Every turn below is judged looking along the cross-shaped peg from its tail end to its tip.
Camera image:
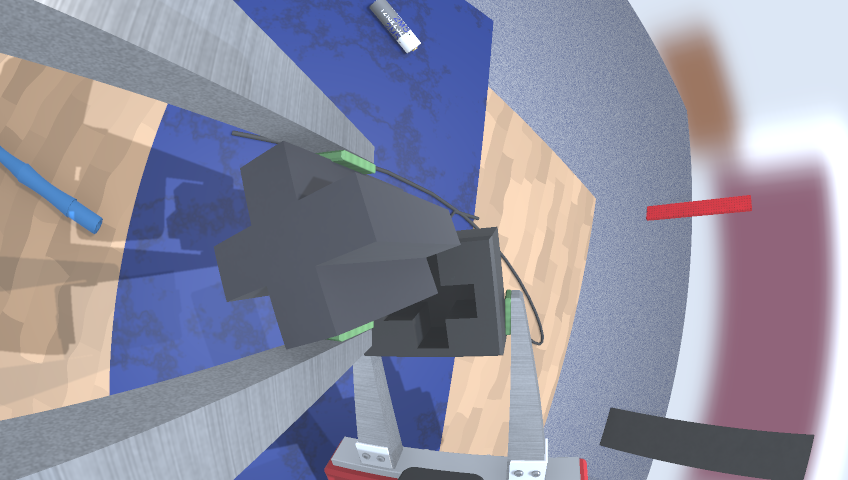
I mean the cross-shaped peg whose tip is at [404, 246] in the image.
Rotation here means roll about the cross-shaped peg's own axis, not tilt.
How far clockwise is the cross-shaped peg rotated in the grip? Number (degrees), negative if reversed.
-20

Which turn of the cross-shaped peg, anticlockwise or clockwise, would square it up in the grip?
Clockwise
